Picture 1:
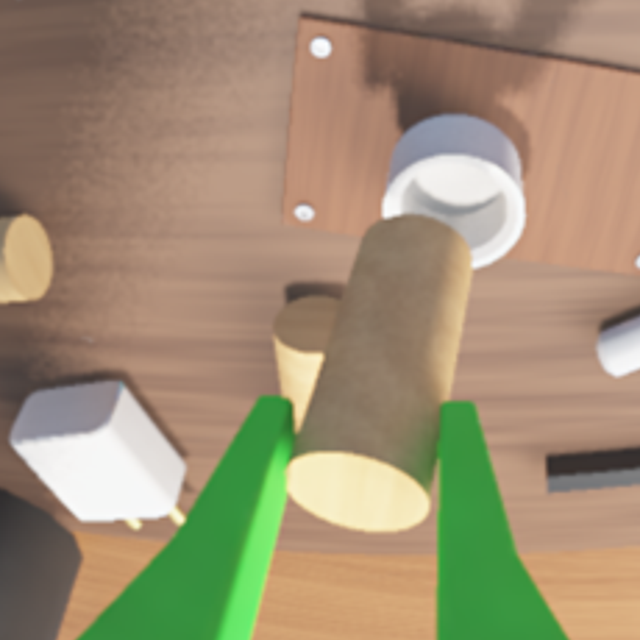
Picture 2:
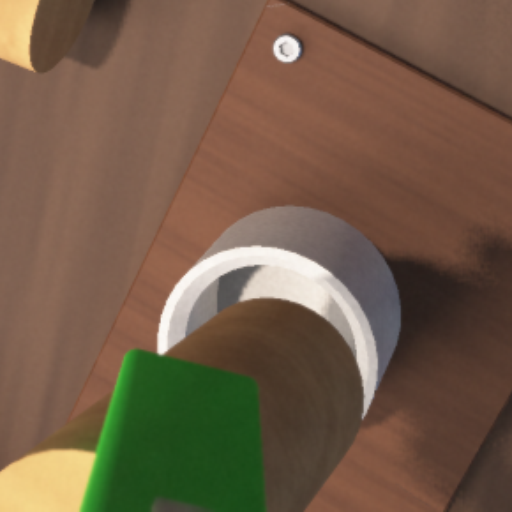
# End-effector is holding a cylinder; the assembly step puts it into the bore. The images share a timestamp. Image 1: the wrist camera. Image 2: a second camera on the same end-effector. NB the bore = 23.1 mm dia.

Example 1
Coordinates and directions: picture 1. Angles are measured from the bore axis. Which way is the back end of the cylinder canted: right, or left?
It's canted left.
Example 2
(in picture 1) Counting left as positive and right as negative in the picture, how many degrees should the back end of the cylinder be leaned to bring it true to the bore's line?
-7°
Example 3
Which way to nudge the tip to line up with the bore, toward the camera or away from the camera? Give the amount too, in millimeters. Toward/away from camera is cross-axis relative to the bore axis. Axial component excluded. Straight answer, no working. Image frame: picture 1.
Away, 4 mm
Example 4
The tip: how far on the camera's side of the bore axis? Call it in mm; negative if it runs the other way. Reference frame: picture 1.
4
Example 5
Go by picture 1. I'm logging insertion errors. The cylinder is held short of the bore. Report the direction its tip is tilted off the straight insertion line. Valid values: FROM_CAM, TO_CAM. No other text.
TO_CAM
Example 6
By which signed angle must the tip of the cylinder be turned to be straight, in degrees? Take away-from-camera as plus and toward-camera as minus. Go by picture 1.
+5°
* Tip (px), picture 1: (416, 257)
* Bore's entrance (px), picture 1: (453, 215)
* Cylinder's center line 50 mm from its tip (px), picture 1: (358, 484)
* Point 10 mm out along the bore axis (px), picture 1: (452, 244)
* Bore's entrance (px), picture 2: (265, 355)
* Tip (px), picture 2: (272, 391)
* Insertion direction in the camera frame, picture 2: [0.23, -0.16, 0.96]
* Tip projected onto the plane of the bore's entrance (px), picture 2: (314, 322)
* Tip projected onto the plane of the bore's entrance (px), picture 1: (421, 196)
